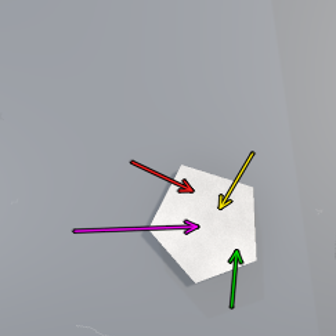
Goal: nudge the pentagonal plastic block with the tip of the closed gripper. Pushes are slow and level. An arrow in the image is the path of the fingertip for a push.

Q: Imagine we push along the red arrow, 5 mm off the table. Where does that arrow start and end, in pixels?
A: From [132, 162] to [191, 190]

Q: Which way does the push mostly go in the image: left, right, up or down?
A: right

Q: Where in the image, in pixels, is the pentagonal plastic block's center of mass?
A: [208, 226]

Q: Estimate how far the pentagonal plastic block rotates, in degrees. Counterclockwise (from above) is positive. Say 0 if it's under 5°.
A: -18
